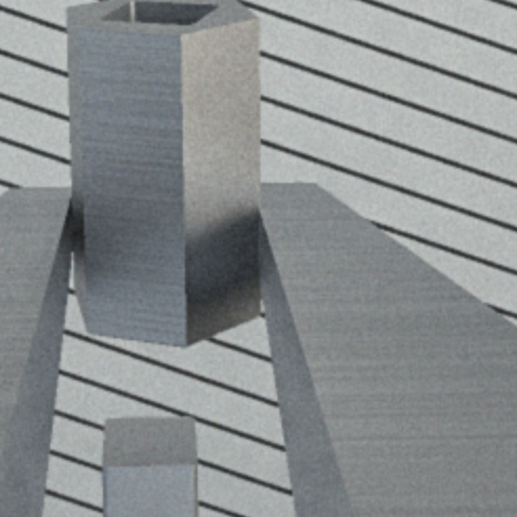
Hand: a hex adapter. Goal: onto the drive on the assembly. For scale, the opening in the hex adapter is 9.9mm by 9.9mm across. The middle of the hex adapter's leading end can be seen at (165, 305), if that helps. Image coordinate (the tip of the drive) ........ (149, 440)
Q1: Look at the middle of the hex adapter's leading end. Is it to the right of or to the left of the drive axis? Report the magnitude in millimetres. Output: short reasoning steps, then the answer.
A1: Leading end at (165, 305), drive at (149, 440)
Gap along the axis ≈ 12.5 mm
Pushed straight on, it lands at (167, 417)
Its miss has a component of 18.5 px to the right
Scale that way ≈ 9.63 px/mm
Offset = 18.5 / 9.63 = 1.9 mm
Answer: Right, 1.9 mm

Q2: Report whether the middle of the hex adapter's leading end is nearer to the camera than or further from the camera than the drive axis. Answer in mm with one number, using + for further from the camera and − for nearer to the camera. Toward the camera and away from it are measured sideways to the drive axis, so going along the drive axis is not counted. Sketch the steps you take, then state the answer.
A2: Leading end at (165, 305), drive at (149, 440)
Gap along the axis ≈ 12.5 mm
Pushed straight on, it lands at (167, 417)
Its miss has a component of 23.1 px further from the camera
Scale that way ≈ 4.97 px/mm
Offset = 23.1 / 4.97 = 4.6 mm
Answer: +4.6

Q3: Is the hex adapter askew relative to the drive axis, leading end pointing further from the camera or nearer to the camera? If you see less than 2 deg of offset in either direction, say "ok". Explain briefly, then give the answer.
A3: If it were straight, the hex adapter would be seen about 66° from end-on
It's seen about 66° from end-on
Its back end leans 66 - 66 = 0°
Answer: ok

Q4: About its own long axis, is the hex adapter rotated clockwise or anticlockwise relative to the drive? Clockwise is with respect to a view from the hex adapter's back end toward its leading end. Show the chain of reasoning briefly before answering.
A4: Across its leading end, its midline runs from (79, 294) to (255, 317)
Matched to the drive, that would run from (72, 306) to (258, 303)
So it's rolled about 19° clockwise
Answer: Clockwise

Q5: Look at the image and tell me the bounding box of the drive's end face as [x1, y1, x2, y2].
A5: [101, 416, 197, 466]

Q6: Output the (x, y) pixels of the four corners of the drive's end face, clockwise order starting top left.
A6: (105, 418), (194, 416), (197, 465), (101, 466)

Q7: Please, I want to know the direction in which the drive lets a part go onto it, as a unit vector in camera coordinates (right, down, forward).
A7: [0.02, 0.99, 0.14]

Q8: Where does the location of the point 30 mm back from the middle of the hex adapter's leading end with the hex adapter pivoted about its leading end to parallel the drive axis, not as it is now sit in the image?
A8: (160, 23)
